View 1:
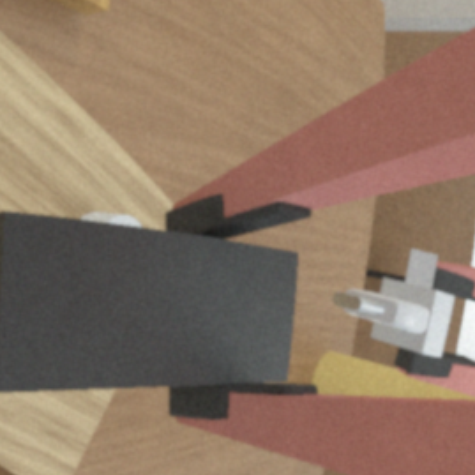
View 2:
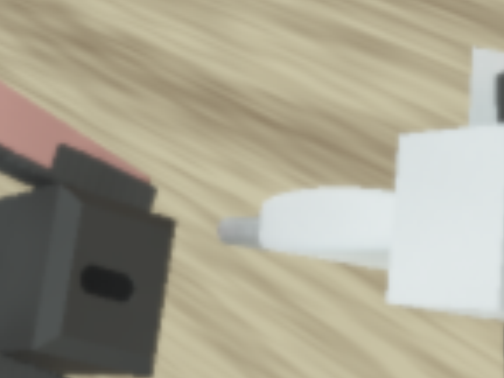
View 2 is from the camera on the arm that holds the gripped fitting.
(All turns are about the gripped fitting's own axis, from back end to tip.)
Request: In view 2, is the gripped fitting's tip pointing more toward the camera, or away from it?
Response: away
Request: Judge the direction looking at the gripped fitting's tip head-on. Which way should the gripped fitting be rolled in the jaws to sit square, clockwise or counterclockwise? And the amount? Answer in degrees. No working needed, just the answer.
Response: clockwise, 5°
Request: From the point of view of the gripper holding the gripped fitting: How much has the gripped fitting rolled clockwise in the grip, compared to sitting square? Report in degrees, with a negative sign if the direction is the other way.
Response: 5
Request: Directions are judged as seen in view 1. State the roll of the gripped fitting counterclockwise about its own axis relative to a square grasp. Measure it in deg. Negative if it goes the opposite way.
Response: 5
